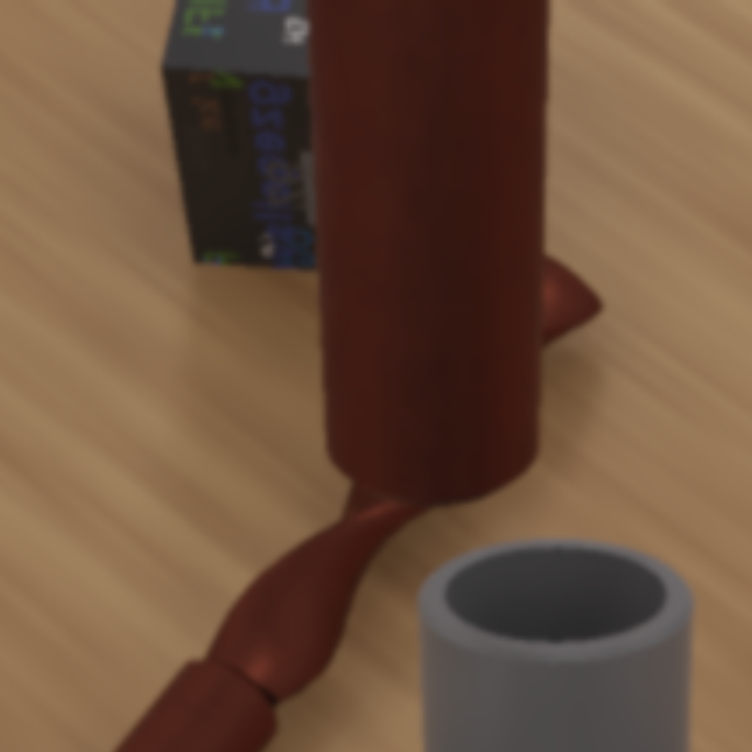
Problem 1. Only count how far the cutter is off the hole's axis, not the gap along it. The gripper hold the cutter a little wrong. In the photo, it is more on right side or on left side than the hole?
Left side
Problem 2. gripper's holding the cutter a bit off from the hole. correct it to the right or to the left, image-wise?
to the right
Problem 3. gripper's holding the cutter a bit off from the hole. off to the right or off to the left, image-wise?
to the left
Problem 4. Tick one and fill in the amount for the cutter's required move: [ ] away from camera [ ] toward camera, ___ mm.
Away from camera, 3.1 mm
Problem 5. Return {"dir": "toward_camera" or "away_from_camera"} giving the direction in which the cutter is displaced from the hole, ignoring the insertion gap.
{"dir": "toward_camera"}
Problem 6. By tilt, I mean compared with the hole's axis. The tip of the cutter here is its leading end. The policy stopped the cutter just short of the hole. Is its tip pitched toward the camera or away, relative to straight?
Its tip is pitched away from the camera.
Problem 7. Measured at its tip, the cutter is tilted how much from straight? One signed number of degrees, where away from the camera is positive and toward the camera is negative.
+8.9°
